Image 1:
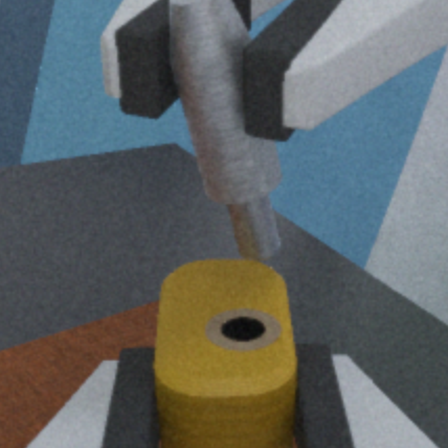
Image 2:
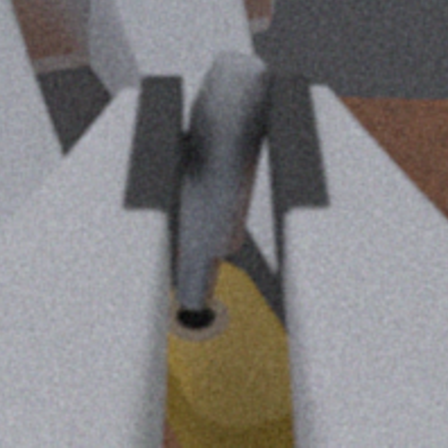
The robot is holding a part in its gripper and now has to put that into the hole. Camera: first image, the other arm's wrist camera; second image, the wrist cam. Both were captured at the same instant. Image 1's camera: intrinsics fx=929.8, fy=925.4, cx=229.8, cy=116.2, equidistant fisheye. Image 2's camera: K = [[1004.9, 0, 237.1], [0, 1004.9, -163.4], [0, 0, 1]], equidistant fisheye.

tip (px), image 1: (260, 252)
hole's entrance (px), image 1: (243, 329)
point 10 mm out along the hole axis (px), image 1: (242, 263)
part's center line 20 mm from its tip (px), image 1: (227, 119)
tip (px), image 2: (192, 301)
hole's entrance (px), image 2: (195, 316)
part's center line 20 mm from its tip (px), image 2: (217, 177)
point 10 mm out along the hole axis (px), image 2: (196, 268)
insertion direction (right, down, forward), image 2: [-0.04, 0.94, 0.34]
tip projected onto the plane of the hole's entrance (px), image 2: (191, 343)
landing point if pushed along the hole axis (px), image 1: (260, 309)

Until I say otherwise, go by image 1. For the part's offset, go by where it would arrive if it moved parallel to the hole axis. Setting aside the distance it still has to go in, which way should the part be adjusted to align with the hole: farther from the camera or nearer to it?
Nearer

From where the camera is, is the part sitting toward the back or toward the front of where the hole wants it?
back

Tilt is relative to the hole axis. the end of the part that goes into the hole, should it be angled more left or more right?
left

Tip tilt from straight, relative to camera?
6° away from the camera.
